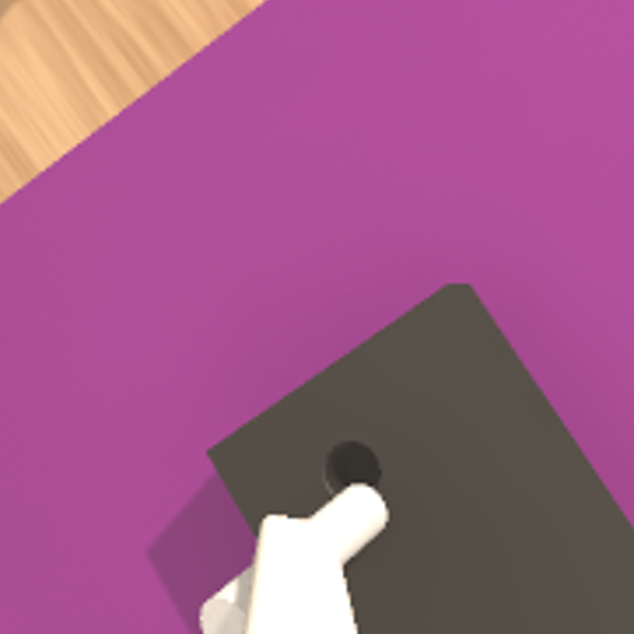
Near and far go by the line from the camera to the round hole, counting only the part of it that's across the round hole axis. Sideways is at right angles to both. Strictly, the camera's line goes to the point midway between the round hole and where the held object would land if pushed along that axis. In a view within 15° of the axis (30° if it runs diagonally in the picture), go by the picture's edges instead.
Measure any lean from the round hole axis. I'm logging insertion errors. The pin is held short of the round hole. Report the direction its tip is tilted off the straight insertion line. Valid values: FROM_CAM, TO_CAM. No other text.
TO_CAM
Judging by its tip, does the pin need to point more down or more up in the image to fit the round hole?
down
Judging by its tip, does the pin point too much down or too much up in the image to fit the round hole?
up
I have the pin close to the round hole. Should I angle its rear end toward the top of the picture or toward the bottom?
Top
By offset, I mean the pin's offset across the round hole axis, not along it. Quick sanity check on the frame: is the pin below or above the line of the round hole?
Below
